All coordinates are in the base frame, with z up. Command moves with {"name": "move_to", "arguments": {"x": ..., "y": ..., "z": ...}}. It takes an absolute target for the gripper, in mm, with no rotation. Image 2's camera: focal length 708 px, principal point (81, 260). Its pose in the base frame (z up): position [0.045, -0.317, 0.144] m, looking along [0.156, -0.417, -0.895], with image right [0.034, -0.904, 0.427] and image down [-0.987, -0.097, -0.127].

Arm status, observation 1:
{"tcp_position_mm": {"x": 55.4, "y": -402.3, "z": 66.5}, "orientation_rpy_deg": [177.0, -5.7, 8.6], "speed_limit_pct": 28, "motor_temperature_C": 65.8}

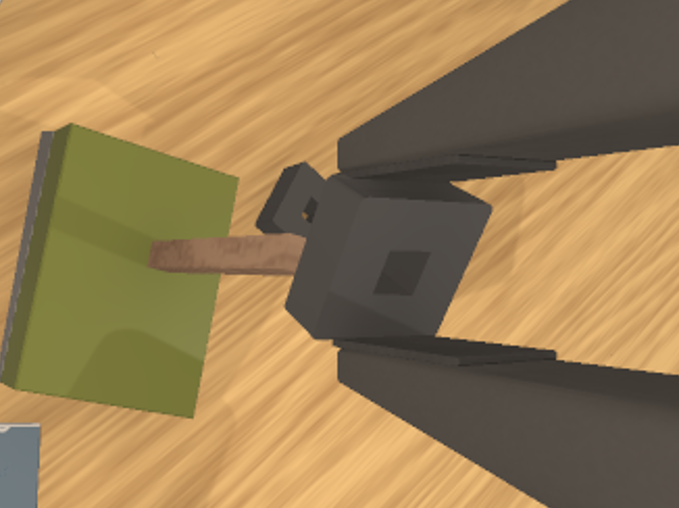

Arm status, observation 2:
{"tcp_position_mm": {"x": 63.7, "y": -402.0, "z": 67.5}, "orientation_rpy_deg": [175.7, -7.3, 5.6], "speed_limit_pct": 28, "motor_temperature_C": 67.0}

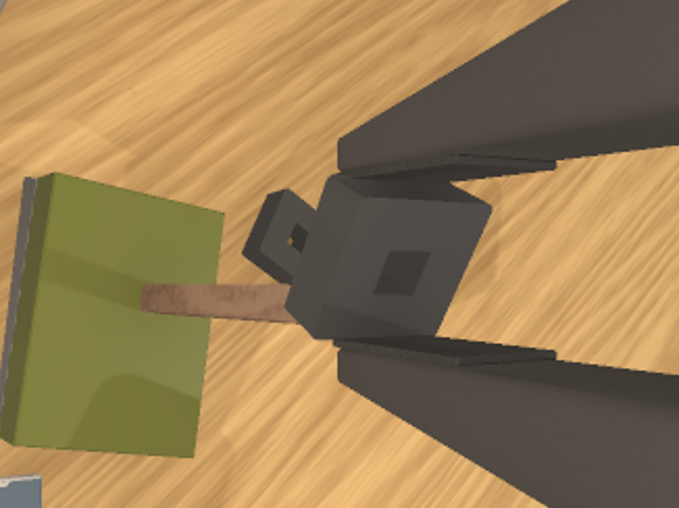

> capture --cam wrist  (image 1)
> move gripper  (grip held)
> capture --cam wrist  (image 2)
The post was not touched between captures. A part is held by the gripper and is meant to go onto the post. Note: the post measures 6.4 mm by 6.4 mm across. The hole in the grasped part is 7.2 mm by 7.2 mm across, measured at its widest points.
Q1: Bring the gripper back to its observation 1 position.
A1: {"name": "move_to", "arguments": {"x": 55.4, "y": -402.3, "z": 66.5}}
